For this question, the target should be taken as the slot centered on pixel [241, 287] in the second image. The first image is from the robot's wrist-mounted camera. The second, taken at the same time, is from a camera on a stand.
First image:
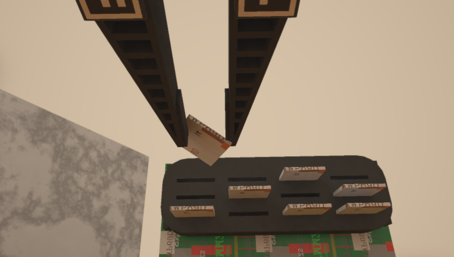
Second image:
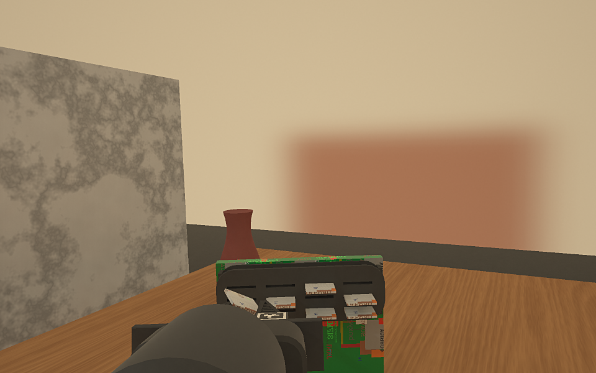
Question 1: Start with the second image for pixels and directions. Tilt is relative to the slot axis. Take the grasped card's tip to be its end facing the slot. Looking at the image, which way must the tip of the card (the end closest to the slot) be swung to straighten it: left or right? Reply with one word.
right
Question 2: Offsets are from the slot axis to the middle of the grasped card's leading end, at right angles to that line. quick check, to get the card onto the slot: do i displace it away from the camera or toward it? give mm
away from the camera, 6 mm
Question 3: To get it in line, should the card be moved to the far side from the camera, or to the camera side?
To the far side from the camera, 6 mm.
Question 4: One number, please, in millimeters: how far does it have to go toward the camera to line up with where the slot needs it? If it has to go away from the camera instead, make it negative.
-6 mm
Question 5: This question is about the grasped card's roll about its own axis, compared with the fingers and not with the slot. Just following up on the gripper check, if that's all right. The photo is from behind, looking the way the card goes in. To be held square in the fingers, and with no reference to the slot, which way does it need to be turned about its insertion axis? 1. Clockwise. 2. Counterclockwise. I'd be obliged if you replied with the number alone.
2
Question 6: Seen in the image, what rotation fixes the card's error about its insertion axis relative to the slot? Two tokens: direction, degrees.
anticlockwise 29
